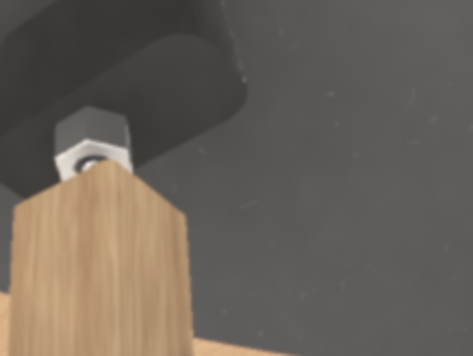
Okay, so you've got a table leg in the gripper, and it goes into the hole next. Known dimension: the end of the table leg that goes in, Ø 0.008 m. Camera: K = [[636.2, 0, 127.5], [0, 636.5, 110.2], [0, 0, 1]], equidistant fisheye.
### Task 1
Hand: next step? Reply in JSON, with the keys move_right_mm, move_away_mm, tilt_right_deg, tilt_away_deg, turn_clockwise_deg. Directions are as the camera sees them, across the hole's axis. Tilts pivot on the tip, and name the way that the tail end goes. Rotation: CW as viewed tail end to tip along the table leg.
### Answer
{"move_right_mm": -1.3, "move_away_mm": 3.2, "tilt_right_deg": 1, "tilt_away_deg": -1, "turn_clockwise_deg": 0}

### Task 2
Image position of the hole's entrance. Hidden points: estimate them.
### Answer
(94,168)

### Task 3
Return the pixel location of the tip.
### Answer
(100,170)

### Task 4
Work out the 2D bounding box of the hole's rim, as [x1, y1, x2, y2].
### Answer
[74, 155, 114, 181]

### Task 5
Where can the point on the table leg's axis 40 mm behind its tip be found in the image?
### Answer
(101,346)

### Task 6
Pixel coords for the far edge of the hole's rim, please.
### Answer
(94,181)

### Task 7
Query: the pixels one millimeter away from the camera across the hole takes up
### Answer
2.9

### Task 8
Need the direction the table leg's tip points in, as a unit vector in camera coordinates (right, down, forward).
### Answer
[-0.03, -0.72, 0.70]

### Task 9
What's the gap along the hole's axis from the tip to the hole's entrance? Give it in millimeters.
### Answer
3.1 mm

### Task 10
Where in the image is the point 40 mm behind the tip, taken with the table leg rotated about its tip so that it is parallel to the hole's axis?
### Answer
(105,345)

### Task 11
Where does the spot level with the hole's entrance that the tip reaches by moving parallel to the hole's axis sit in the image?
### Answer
(100,159)

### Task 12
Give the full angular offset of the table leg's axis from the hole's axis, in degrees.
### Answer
1.3 degrees
